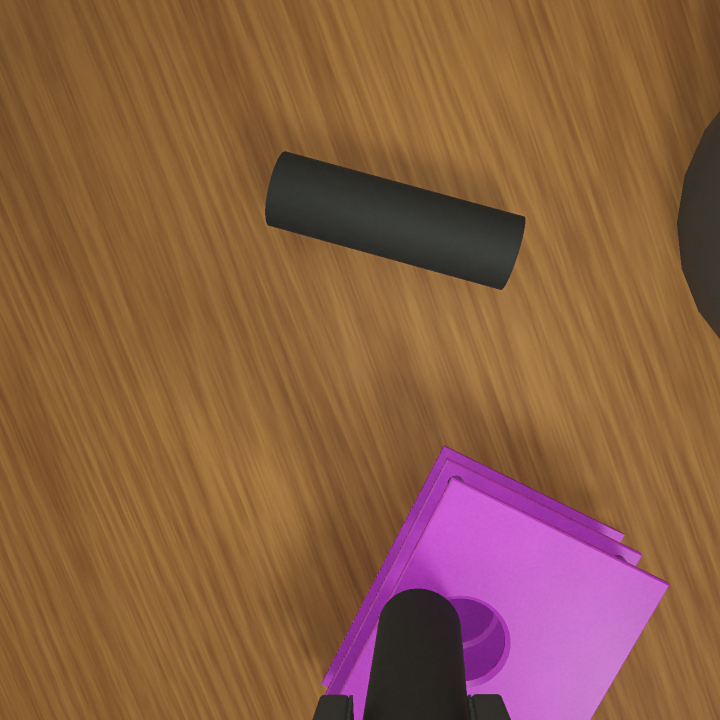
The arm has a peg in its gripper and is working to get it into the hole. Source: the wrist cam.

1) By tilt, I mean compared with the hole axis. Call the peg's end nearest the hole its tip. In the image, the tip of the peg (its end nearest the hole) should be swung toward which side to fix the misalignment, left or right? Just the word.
left

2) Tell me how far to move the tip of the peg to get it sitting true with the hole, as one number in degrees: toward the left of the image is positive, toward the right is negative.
2°

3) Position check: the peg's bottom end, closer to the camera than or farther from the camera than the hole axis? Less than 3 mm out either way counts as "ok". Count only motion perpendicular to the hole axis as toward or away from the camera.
closer

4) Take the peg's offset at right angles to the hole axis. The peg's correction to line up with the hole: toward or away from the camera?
Away

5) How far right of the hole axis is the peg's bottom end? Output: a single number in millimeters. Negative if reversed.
-11

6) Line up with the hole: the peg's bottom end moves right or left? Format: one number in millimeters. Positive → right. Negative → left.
11
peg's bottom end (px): [419, 627]
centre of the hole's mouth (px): [461, 642]
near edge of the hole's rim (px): [456, 600]
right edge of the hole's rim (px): [505, 639]
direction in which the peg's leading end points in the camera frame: [0.11, -0.11, 0.99]
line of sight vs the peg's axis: 30°
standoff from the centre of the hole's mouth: 4 mm
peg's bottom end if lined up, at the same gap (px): [462, 649]
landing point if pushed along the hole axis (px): [419, 620]
